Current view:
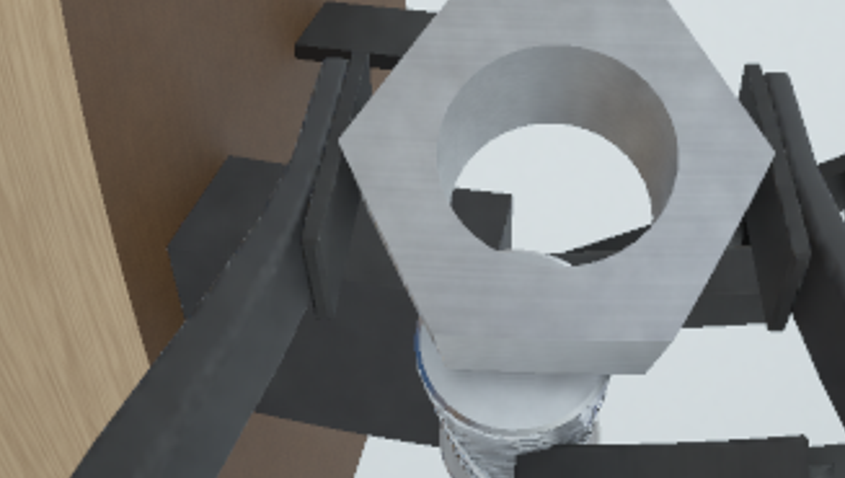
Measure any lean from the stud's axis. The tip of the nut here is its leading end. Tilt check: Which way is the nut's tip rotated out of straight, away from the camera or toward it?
The tip is rotated 5° away from the camera.

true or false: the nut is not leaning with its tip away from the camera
false

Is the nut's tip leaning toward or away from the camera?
It's leaning away from the camera.

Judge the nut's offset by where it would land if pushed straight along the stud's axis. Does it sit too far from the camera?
Yes.

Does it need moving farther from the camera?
No.

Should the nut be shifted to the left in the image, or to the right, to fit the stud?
It should be shifted to the left.

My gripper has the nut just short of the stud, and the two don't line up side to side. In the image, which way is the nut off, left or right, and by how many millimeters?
Right, 4.0 mm
